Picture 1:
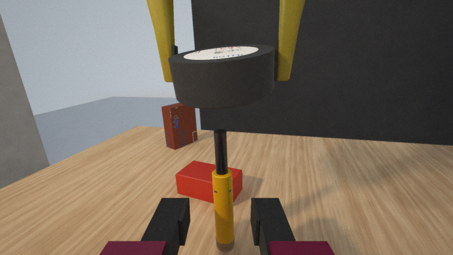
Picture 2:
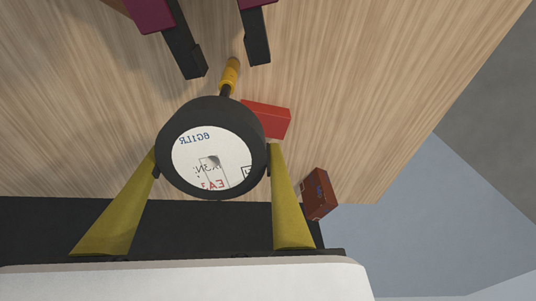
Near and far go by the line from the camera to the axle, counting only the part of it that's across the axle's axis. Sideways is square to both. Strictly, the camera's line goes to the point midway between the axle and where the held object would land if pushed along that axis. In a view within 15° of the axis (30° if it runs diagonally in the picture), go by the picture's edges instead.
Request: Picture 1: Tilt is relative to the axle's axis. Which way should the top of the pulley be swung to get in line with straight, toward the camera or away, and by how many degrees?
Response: Away from the camera, 9°
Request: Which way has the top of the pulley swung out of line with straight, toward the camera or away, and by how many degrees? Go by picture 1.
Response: Toward the camera, 9°
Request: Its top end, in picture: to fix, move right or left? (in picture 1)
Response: right
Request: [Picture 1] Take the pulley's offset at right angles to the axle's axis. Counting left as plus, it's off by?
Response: -3.5 mm
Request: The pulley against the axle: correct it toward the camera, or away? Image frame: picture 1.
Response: toward the camera
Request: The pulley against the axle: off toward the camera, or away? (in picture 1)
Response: away
